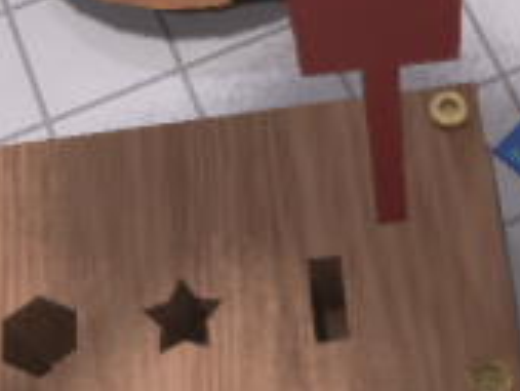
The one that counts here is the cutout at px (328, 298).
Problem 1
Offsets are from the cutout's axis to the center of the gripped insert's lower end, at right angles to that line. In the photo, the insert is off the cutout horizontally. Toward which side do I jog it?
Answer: The left side

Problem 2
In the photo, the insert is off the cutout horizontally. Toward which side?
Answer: The right side

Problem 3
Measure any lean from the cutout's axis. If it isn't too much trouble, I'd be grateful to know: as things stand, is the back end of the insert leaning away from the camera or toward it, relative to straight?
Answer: Away

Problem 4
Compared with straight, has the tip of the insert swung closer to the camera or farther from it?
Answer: closer

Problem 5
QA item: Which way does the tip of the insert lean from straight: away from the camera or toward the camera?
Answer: The tip leans 2° toward the camera.

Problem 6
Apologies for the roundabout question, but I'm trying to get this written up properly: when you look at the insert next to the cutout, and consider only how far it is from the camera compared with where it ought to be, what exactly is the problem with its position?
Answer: It's too far from the camera
